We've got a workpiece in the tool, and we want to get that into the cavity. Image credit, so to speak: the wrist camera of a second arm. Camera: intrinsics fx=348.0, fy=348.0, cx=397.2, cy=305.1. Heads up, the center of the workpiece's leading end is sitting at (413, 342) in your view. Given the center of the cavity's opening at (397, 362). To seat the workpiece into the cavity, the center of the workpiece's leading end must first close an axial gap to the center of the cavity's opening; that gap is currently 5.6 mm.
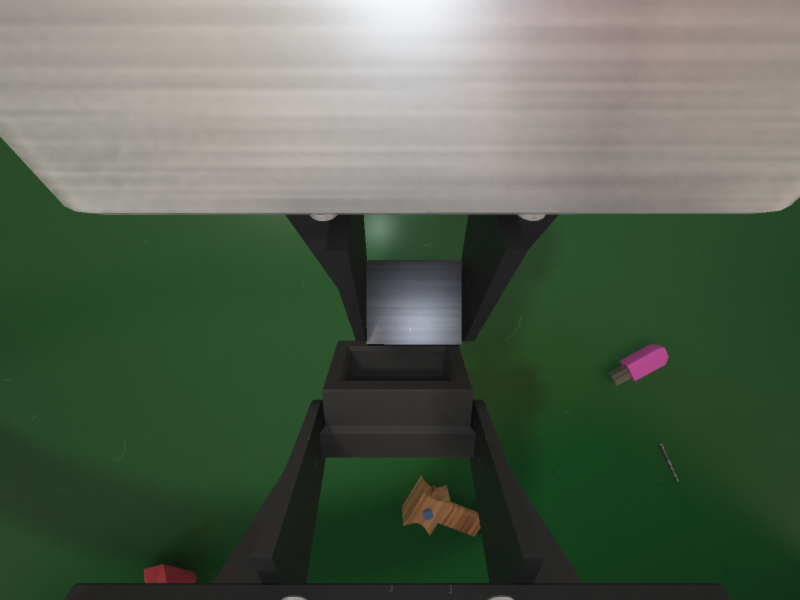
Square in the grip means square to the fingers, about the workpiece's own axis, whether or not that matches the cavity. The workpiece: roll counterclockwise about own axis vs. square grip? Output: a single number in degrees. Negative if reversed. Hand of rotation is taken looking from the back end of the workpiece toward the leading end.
-3

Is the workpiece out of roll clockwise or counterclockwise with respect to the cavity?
Clockwise

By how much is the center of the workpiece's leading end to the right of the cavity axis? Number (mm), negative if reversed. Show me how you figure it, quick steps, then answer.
Leading end at (413, 342), cavity at (397, 362)
Gap along the axis ≈ 5.6 mm
Pushed straight in, it lands at (413, 358)
Its miss has a component of 15.7 px right
Scale that way ≈ 3.32 px/mm
Offset = 15.7 / 3.32 = 4.7 mm
Answer: 4.7

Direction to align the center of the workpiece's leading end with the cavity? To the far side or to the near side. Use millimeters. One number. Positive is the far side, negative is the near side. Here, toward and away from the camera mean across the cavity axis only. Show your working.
Leading end at (413, 342), cavity at (397, 362)
Gap along the axis ≈ 5.6 mm
Pushed straight in, it lands at (413, 358)
Its miss has a component of 3.7 px to the far side
Scale that way ≈ 1.82 px/mm
Offset = 3.7 / 1.82 = 2.0 mm
Answer: -2.0

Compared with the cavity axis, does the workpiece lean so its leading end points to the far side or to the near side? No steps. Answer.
Near side

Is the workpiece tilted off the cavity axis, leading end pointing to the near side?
Yes
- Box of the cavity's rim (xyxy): [343, 348, 451, 378]
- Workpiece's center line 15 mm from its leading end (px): (413, 292)
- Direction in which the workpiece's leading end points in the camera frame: [0.00, 1.00, 0.05]
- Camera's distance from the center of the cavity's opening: 10.5 cm
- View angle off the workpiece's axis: 81 degrees
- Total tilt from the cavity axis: 21 degrees
